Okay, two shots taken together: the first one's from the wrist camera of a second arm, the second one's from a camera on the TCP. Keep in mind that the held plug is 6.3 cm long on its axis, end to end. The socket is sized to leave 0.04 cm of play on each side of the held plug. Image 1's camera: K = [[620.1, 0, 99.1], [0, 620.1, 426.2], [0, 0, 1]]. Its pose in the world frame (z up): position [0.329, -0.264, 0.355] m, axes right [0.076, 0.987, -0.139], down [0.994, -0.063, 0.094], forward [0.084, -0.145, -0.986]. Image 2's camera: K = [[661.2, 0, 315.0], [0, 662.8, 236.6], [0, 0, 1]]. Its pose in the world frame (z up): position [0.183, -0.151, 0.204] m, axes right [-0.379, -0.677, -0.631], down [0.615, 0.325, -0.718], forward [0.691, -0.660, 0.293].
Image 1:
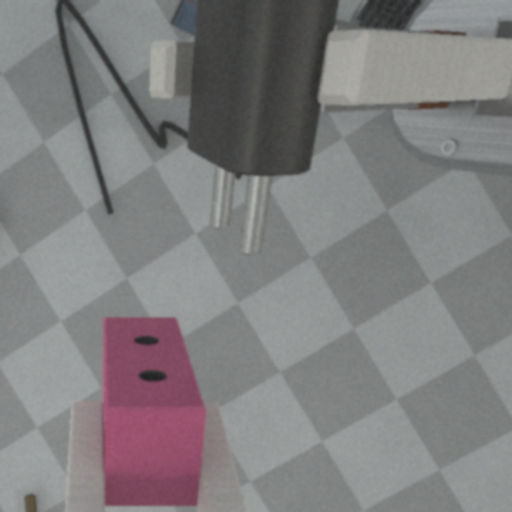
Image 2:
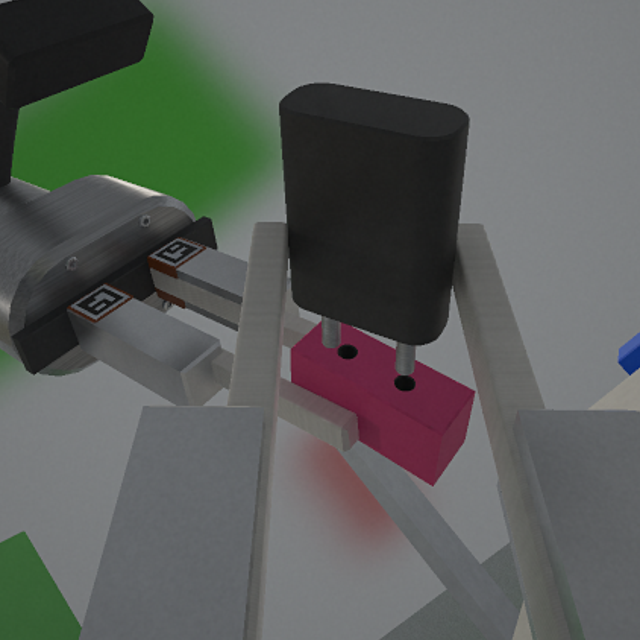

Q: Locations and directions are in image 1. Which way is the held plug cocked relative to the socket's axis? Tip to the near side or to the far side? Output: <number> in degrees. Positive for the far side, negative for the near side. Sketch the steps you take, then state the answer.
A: If it were straight, the held plug would be seen about 77° from end-on
It's seen about 75° from end-on
Its tail end leans 77 - 75 = 2° to the near side, so its tip points to the far side
=> 2
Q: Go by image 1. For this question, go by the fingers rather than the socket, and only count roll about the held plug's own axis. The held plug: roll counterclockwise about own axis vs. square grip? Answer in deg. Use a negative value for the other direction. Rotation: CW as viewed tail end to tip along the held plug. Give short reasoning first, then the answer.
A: Across its tip, its midline runs from (224, 239) to (243, 239)
Square in the fingers, that would run from (226, 241) to (240, 237)
So it's rolled about 28° clockwise
=> -28
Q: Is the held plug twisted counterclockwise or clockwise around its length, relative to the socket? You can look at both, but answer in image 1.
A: counterclockwise
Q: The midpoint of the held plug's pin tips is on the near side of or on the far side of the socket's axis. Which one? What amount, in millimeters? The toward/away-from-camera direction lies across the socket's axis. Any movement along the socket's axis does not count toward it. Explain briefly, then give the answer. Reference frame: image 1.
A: Image 1: tip at (233, 239), socket at (149, 357)
Image 2: tip at (367, 356), socket at (375, 367)
Let g be the gap along the axis, d the offset away from image 1's camera, and s the offset to the right in image 1
s ≈ 15.7 mm
In image 1 it looks 24.7 mm out along the axis: 0.92 g + 0.39 d - 0.03 s = 24.7
In image 2 it looks -2.1 mm across the axis (right is positive): 0.78 d - 0.62 s = -2.1
Solving: g = 23.2 mm, d = 9.8 mm
=> far side, 9.8 mm
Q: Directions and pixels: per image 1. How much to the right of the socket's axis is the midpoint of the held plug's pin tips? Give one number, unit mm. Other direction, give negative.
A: 15.7
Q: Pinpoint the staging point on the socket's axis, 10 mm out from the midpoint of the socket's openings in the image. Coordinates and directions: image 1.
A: (151, 312)
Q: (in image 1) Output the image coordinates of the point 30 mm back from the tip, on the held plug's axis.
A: (253, 72)
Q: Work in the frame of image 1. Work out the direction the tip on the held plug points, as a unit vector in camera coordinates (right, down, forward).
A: [0.00, 0.85, 0.53]
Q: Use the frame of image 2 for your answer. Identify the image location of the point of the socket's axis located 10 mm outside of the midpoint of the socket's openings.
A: (377, 341)
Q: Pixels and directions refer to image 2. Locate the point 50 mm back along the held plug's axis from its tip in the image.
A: (370, 169)
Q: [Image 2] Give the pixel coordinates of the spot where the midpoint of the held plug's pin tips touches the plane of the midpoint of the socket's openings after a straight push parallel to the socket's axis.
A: (362, 419)
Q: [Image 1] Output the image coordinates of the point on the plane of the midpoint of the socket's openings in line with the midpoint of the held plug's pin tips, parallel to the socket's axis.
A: (222, 344)
